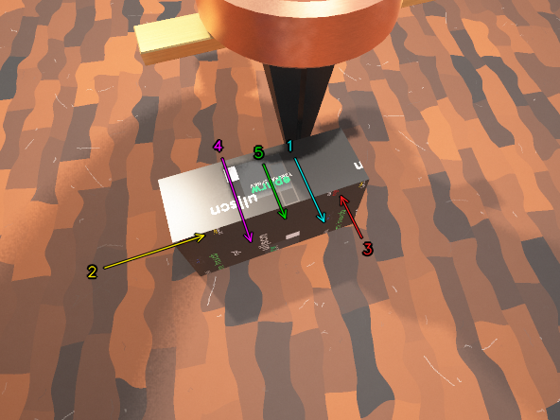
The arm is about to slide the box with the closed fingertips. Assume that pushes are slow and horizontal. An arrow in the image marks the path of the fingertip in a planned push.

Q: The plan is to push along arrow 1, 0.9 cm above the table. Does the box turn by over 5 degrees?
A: Yes
